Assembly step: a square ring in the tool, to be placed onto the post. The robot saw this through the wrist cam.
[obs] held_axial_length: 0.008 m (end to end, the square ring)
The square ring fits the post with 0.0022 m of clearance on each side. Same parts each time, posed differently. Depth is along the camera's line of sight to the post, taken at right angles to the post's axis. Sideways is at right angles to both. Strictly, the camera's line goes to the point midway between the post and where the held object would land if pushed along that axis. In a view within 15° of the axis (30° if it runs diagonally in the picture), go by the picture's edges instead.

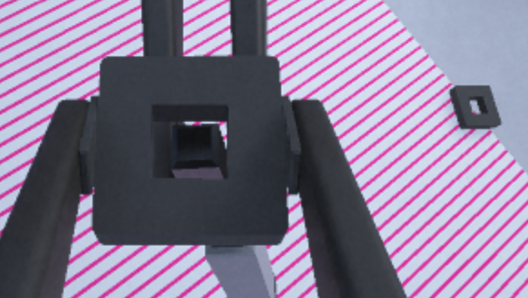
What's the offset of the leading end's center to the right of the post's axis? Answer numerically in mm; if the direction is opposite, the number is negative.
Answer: -2

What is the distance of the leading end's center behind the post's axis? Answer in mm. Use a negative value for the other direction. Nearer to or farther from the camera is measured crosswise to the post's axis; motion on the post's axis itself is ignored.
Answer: -3
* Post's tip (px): [194, 143]
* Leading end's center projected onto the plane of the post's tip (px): [192, 162]
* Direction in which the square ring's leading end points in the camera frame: [0.02, 0.44, 0.90]

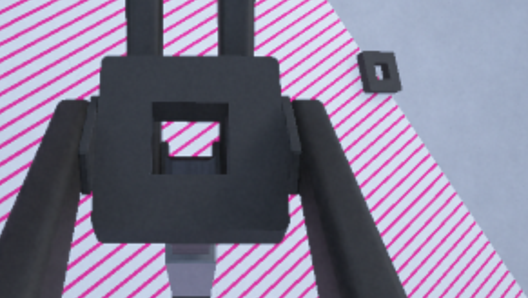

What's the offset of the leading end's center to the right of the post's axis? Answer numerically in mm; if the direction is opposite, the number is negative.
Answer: 0

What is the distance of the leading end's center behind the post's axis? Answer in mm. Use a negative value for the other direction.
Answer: 4
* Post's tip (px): [190, 178]
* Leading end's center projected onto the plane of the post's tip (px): [189, 159]
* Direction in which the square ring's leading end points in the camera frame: [0.00, 0.50, 0.87]

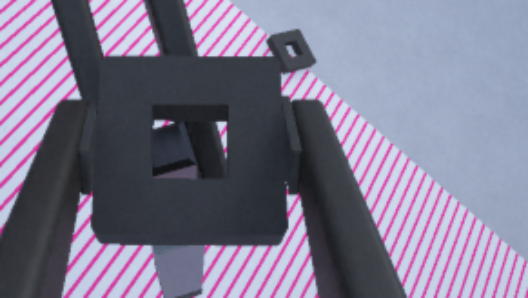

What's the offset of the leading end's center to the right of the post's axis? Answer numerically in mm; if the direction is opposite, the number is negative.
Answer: 4

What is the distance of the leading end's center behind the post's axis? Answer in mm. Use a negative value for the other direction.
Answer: -2
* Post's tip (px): [166, 146]
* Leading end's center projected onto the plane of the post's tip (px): [189, 156]
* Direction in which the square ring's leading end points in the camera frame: [0.02, 0.44, 0.90]
